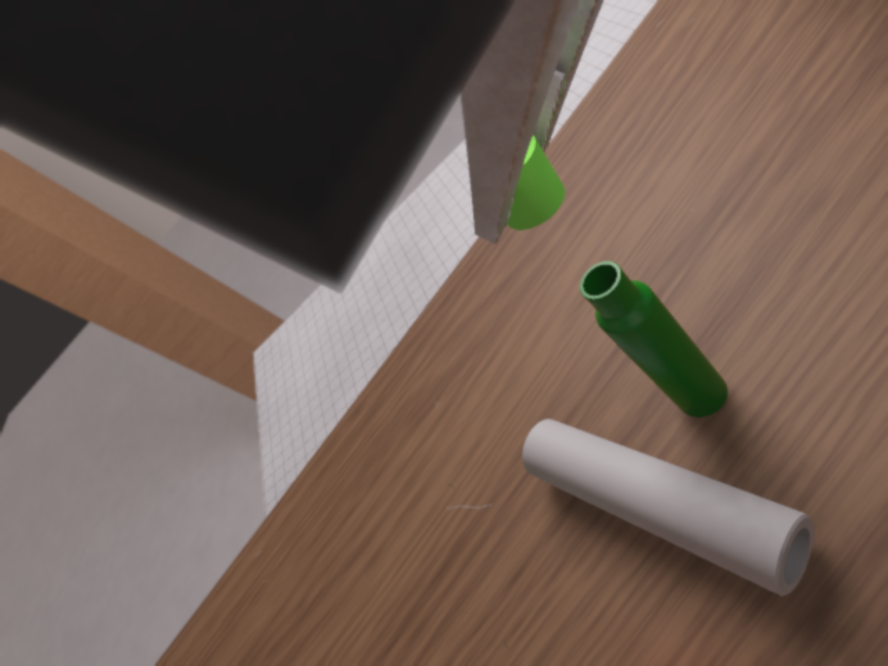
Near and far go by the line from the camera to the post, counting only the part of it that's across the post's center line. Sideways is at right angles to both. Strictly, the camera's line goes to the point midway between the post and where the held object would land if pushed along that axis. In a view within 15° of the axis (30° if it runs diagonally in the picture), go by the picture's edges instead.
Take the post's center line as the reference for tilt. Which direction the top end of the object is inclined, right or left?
It is inclined to the right.
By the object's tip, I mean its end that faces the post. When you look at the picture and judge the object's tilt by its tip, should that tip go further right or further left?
The tip should go further right.
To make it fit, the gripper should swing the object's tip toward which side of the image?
Right
